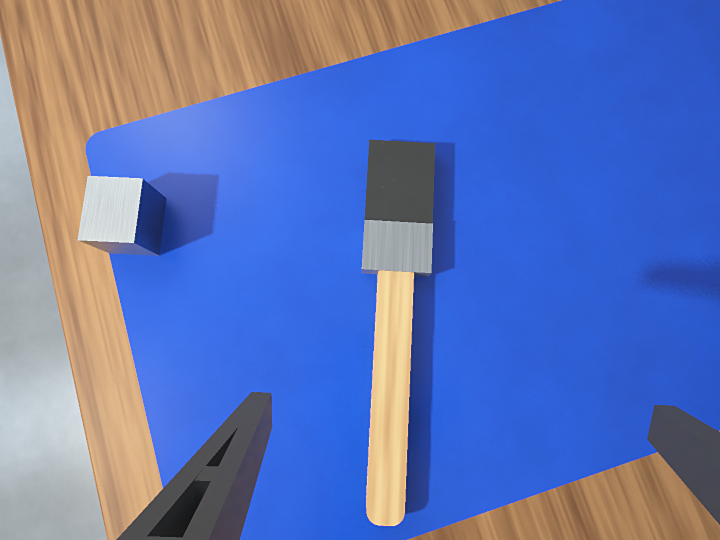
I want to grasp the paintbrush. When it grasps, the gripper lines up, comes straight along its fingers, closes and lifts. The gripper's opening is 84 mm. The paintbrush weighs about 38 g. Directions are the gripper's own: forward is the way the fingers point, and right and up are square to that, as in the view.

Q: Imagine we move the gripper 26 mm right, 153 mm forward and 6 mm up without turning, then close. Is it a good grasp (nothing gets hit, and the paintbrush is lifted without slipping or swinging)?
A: No.

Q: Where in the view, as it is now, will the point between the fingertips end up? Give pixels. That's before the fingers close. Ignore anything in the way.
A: (453, 248)
